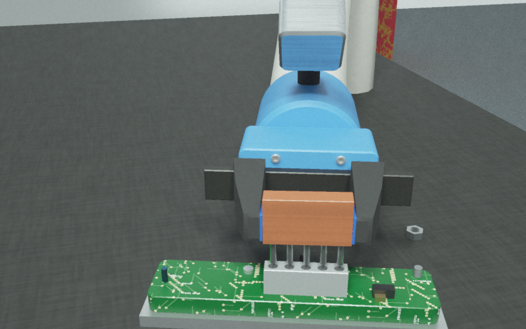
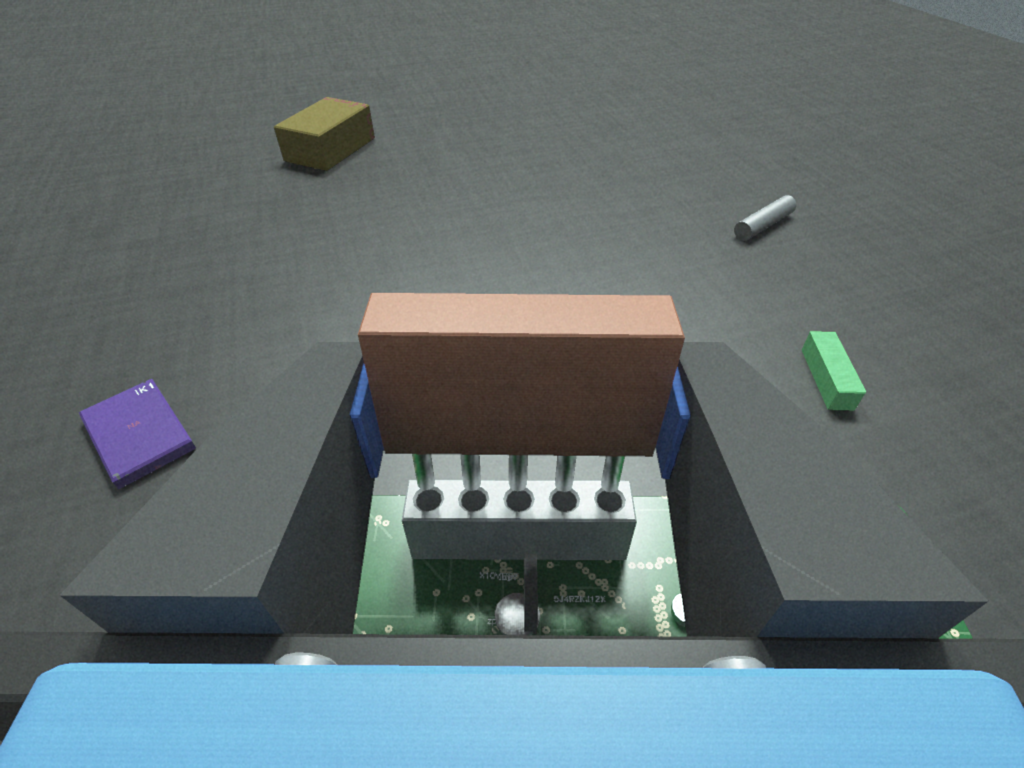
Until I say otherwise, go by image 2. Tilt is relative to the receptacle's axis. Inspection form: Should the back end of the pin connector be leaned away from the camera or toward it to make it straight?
The back end should be leaned 2° toward the camera.

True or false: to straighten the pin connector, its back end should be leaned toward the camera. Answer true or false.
true

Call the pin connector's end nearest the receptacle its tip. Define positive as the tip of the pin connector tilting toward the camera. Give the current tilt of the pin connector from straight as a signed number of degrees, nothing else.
2

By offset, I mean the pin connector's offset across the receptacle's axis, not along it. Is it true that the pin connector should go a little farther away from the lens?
No
